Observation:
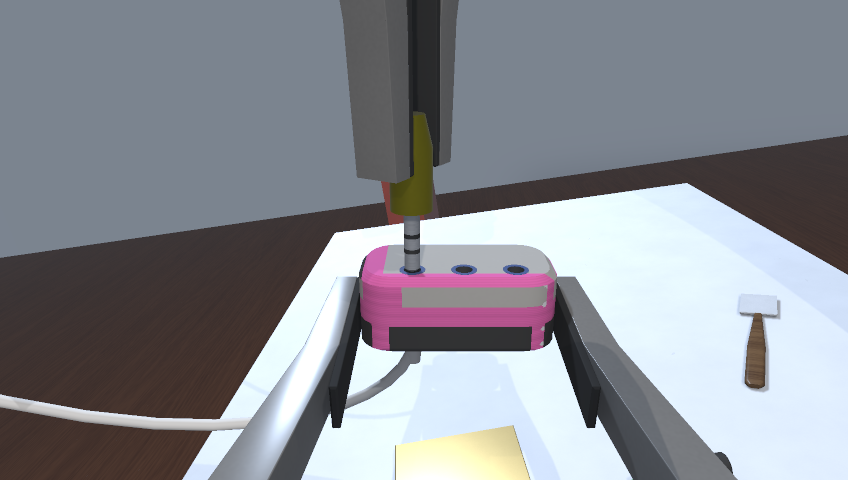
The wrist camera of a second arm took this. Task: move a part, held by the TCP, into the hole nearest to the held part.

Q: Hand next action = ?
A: It's lined up and straight, so slide it straight in.
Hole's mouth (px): (412, 269)
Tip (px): (412, 269)
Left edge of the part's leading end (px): (406, 269)
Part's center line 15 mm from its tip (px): (411, 205)
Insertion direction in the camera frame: [0.00, 0.94, 0.34]
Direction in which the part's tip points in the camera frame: [0.00, 0.94, 0.34]
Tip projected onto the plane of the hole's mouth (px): (412, 269)
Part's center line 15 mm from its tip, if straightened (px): (411, 205)
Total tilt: 0°
